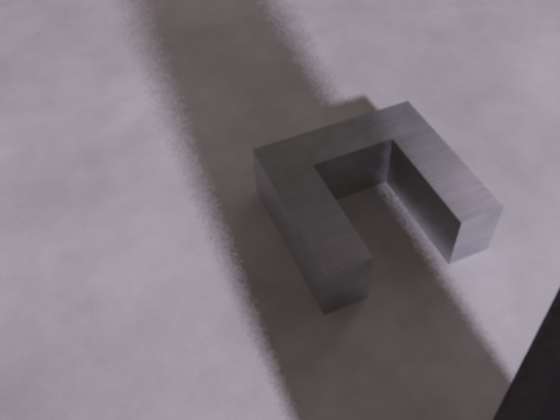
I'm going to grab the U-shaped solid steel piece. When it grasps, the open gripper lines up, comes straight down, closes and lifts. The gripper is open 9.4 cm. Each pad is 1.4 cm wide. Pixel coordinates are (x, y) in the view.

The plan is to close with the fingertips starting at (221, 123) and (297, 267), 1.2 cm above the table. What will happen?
A finger hits the U-shaped solid steel piece on the way in.
